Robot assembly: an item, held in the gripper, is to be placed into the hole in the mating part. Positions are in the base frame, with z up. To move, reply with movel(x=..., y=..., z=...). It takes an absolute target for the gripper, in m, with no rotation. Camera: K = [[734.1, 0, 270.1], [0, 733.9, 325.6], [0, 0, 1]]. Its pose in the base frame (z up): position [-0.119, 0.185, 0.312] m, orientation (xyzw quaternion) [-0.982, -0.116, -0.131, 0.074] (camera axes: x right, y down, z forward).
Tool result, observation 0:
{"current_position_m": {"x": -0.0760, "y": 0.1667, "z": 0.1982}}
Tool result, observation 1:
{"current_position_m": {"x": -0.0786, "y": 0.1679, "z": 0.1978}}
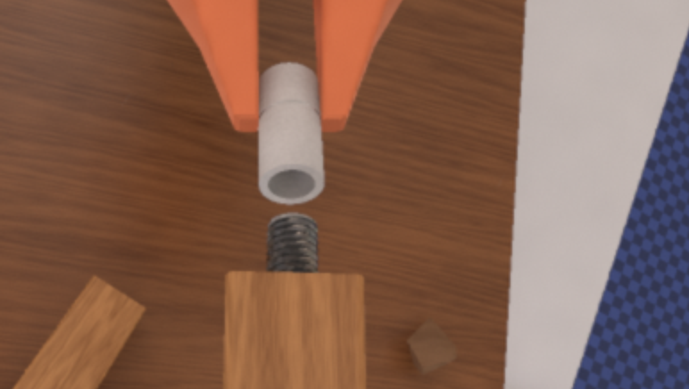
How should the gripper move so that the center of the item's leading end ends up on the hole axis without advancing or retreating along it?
movel(x=-0.0711, y=0.1628, z=0.1800)
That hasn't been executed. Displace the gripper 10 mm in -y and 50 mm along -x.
movel(x=-0.1286, y=0.1579, z=0.1978)
